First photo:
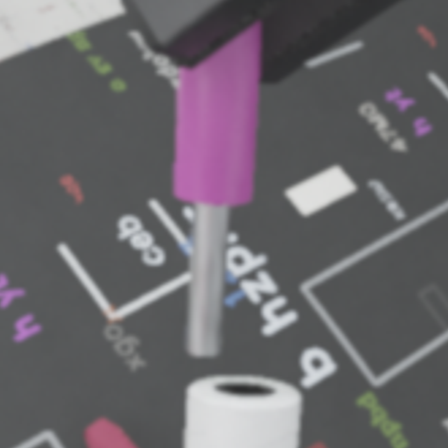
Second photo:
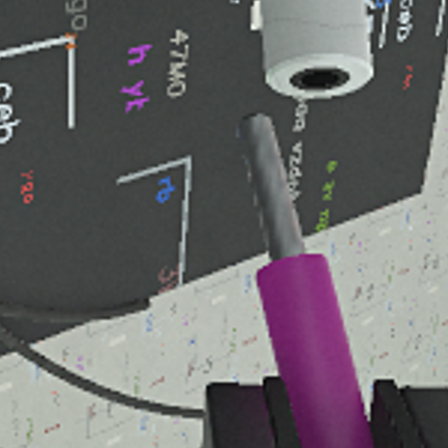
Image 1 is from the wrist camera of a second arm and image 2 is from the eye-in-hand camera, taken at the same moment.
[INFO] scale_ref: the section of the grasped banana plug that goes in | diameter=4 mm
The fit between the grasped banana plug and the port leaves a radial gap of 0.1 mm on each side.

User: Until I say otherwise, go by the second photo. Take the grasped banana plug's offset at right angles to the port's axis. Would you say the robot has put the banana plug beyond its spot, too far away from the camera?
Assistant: Yes
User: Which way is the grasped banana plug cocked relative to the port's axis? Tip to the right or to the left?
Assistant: Left
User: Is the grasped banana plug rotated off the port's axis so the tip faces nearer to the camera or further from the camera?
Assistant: Further
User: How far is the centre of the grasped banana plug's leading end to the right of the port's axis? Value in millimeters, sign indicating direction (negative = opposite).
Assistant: -7.7
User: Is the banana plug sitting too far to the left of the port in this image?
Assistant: Yes
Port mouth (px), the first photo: [244, 389]
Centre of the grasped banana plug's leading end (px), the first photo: [202, 354]
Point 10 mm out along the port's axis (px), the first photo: [249, 291]
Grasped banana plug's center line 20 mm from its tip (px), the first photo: [214, 176]
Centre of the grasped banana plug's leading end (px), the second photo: [252, 119]
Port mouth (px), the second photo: [319, 79]
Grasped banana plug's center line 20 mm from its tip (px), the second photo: [295, 285]
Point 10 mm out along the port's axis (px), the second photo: [327, 168]
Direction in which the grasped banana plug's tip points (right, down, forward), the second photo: [-0.19, -0.95, 0.25]
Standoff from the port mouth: 1.4 mm
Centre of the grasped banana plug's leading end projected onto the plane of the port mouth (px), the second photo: [251, 107]
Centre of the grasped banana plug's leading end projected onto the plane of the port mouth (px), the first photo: [202, 366]
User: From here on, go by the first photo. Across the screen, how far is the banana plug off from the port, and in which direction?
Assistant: 4.6 mm to the left
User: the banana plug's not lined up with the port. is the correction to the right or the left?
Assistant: to the right
